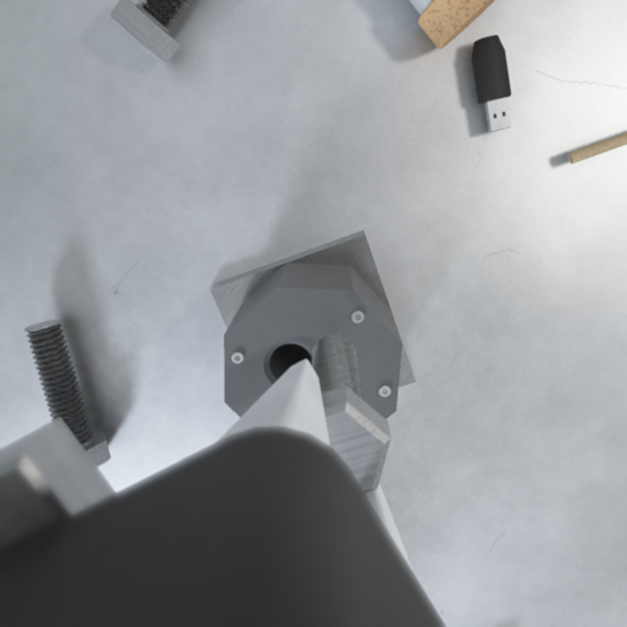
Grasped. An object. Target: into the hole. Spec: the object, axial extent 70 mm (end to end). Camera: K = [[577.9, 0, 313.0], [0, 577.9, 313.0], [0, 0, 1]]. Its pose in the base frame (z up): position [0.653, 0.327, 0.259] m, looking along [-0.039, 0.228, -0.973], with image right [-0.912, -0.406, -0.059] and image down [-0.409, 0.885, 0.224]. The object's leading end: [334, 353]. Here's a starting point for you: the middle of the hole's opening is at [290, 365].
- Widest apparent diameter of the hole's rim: 44 px
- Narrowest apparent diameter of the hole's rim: 41 px
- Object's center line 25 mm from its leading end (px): [334, 381]
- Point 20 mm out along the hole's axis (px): [286, 387]
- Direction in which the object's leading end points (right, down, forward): [0.03, -0.29, 0.96]
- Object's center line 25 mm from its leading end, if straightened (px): [334, 381]
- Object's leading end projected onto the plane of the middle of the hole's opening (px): [334, 340]
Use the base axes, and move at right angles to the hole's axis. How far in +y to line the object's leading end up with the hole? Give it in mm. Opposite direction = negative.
16
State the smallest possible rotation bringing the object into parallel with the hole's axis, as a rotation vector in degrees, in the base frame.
[0, 0, 0]
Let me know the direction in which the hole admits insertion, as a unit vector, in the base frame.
[0.05, -0.05, -1.00]
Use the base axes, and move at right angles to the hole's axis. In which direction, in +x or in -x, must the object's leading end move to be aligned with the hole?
+x
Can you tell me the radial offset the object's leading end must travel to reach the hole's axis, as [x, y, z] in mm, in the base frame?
[10.9, 16.4, -0.3]
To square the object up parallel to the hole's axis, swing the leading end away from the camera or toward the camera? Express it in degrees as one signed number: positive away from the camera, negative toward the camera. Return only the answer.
0.0
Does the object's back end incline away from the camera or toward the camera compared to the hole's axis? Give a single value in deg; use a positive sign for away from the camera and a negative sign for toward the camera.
0.0
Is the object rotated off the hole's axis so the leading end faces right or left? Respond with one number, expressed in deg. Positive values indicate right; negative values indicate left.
0.0
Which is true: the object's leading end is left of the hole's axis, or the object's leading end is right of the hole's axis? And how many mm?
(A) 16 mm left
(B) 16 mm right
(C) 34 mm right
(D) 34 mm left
B
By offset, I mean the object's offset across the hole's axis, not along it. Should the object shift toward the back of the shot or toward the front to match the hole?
Toward the back
